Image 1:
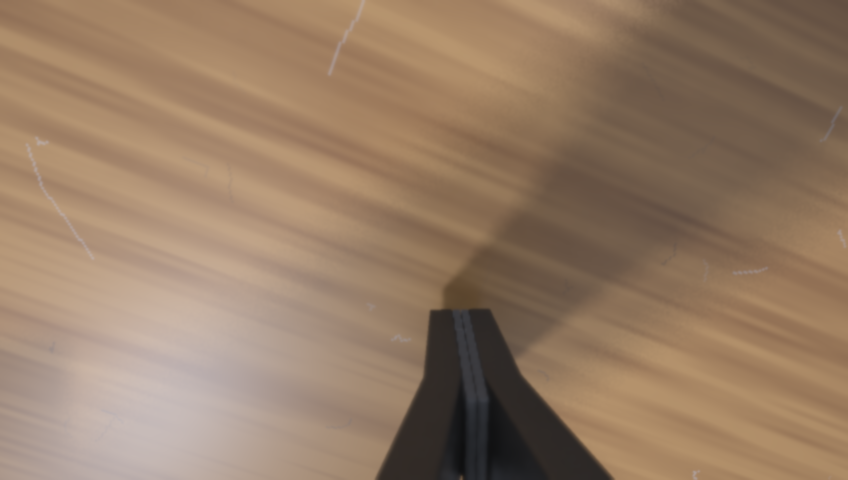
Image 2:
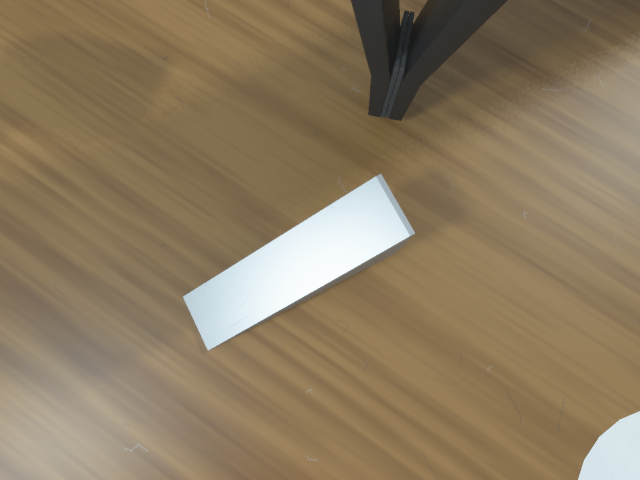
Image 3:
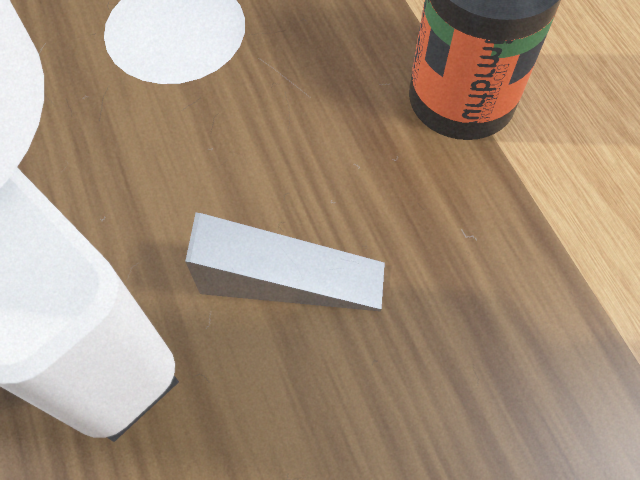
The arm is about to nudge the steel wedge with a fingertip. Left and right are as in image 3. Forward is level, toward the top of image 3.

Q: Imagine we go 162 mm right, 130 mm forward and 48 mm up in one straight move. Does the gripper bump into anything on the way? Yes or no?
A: Yes
